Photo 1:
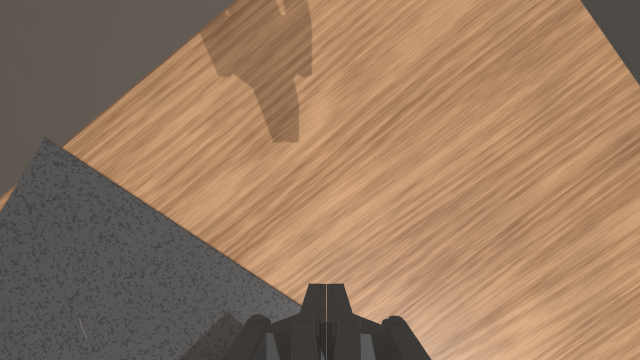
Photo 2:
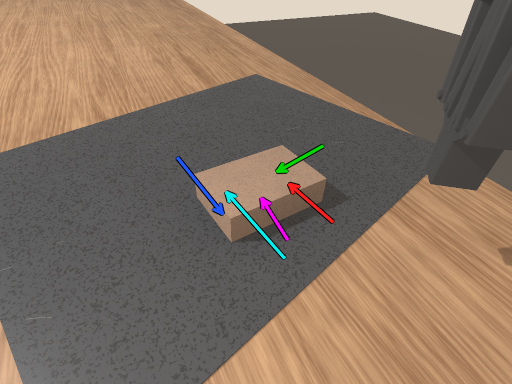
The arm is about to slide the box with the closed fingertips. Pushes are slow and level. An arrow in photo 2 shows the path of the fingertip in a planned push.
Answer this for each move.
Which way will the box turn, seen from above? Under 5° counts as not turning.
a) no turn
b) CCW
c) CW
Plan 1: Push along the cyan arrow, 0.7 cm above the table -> c
